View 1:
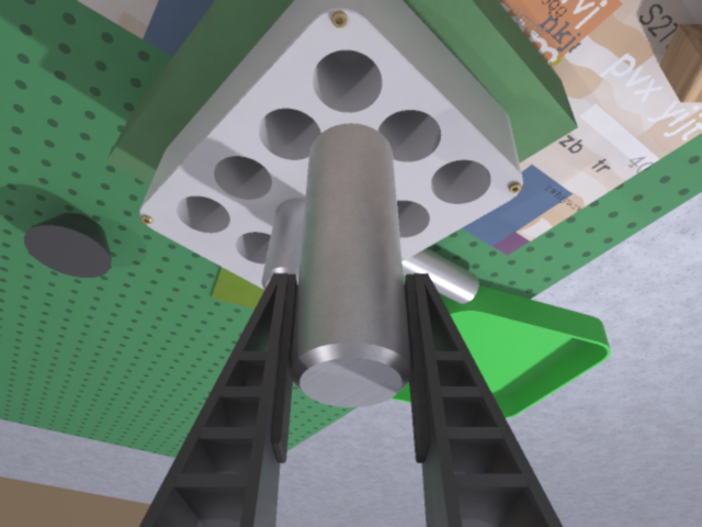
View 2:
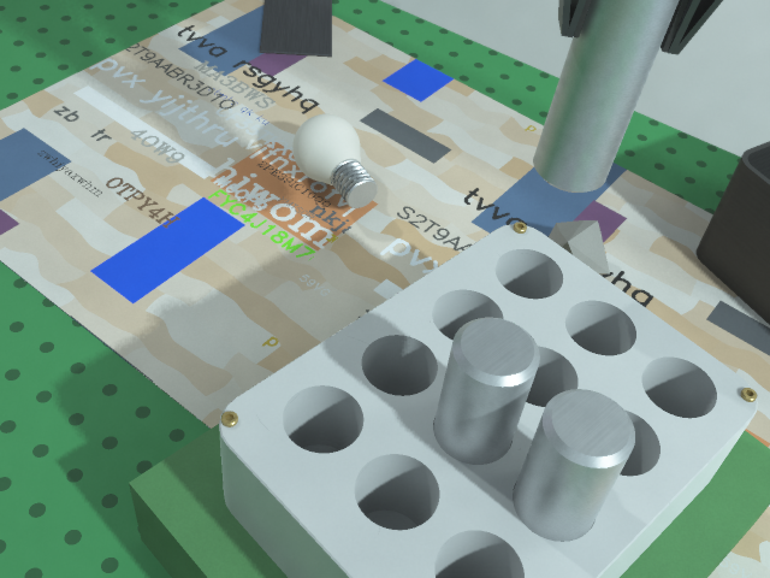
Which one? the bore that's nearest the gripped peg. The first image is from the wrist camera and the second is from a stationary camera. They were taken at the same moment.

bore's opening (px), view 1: (347, 82)
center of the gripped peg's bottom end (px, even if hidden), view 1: (350, 155)
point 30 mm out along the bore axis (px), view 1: (341, 138)
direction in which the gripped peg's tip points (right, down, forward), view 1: [0.00, -0.75, 0.66]
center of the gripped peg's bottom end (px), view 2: (567, 172)
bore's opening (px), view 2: (529, 273)
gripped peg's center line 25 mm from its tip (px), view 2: (592, 105)
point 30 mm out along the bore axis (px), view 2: (548, 208)
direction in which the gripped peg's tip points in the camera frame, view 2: [-0.15, 0.70, 0.70]
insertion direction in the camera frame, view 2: [-0.09, 0.67, 0.73]
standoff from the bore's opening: 42 mm
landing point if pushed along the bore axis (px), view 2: (538, 266)
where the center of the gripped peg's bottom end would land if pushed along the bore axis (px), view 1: (358, 72)
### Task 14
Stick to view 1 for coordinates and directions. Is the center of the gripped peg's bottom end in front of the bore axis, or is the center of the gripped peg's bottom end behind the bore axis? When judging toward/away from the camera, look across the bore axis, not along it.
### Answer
in front
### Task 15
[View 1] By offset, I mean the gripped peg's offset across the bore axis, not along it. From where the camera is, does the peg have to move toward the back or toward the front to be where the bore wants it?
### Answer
back
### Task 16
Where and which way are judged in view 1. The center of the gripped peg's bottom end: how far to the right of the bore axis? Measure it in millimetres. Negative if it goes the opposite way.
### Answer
3
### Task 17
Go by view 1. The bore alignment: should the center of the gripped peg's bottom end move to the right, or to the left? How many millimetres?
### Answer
left, 3 mm
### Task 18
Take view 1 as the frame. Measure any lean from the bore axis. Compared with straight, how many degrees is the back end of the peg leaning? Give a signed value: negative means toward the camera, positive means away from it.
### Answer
-3°
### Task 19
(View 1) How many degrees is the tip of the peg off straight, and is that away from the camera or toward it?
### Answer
3°, away from the camera
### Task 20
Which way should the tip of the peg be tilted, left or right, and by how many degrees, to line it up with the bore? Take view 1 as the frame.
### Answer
Right, 3 degrees
